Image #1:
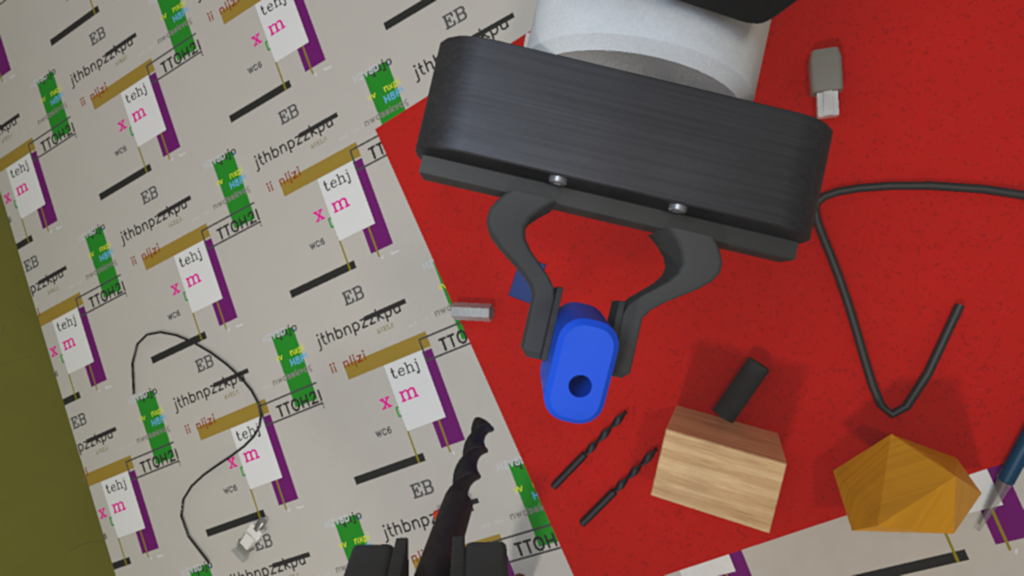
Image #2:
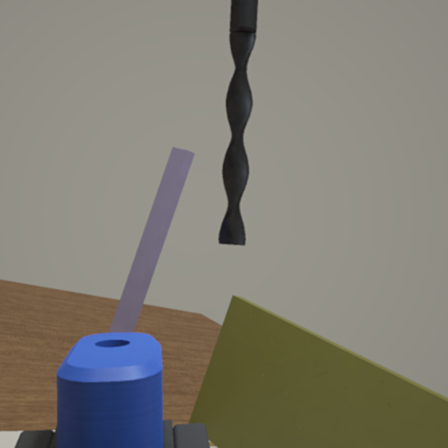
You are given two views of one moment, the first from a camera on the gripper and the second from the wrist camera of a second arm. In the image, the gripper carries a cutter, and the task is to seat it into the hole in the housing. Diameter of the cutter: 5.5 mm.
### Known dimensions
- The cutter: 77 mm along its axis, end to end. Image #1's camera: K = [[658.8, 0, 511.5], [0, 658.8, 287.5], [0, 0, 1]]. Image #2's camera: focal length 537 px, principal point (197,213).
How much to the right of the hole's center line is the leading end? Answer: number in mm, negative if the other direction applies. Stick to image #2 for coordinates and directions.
22.7
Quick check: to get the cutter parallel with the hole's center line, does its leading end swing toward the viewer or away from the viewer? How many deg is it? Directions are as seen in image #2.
0°
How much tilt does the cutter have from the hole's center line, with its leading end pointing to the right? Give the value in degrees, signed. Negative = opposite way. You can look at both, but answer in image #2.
-4
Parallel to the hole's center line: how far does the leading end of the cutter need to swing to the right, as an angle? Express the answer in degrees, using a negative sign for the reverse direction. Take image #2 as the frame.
4
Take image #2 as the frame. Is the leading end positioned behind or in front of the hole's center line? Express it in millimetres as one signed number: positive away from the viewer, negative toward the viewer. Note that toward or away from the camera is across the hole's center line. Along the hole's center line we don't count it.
10.9
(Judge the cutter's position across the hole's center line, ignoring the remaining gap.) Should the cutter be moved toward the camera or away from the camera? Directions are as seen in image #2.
toward the camera
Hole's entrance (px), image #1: (580,386)
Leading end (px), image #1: (483,424)
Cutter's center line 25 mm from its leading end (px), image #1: (470,465)
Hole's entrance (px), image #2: (112,343)
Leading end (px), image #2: (231,244)
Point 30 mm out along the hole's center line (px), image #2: (111,175)
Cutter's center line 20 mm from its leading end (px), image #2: (236,145)
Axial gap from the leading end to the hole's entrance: 16.8 mm
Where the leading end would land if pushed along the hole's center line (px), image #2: (232,328)
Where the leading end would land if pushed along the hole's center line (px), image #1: (486,402)
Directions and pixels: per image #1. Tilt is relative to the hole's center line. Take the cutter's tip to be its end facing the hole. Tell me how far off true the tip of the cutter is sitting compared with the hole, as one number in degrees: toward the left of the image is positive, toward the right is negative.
-3°
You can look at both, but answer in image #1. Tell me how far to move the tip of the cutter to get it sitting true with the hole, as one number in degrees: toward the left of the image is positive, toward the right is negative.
3°
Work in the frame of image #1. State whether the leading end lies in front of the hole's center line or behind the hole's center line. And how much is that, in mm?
Behind, 2.1 mm
